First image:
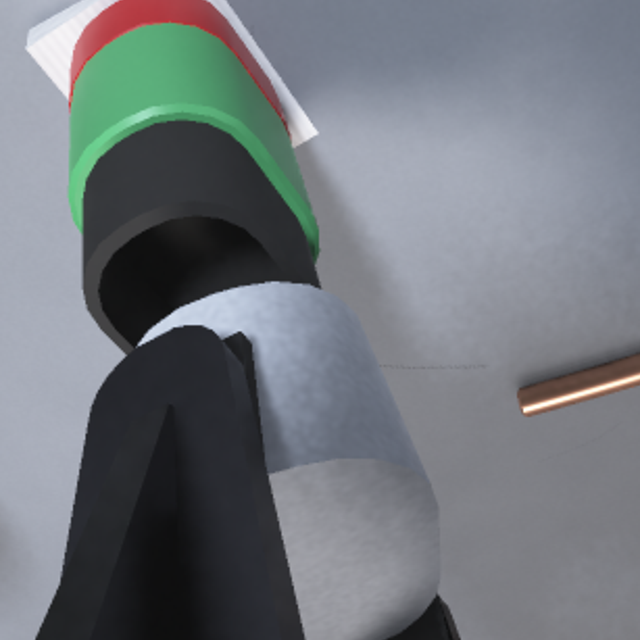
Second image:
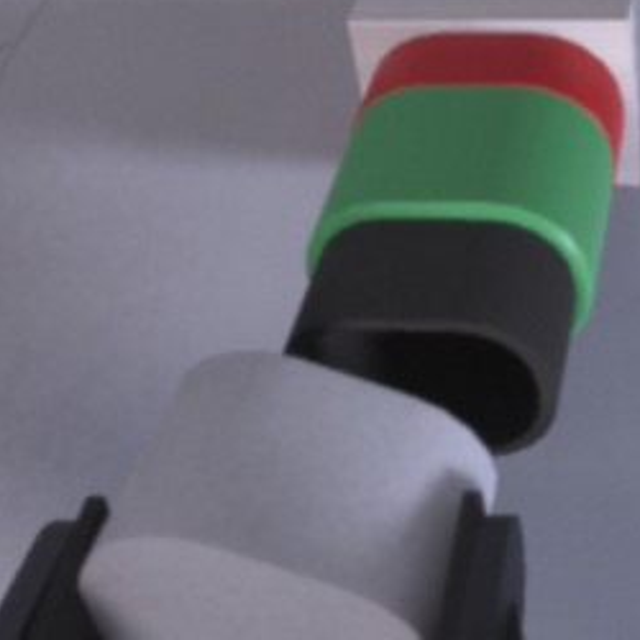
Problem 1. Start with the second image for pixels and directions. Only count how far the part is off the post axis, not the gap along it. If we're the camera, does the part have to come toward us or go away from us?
toward us
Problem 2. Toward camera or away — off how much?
2.0 mm away from the camera.
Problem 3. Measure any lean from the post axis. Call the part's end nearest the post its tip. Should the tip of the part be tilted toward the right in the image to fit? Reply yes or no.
no
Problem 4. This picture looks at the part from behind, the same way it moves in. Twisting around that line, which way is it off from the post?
Clockwise.
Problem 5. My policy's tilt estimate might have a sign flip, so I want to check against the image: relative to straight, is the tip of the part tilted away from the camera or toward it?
The tip is tilted toward the camera.
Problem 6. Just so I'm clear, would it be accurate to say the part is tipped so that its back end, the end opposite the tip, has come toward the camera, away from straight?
No
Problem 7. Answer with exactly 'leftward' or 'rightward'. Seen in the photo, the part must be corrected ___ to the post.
rightward
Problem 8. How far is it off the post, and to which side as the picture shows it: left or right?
5.4 mm to the left
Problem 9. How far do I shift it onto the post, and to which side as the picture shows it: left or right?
5.4 mm to the right
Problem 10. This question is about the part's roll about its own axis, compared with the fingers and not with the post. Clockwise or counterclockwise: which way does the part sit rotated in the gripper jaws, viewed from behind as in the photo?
Clockwise
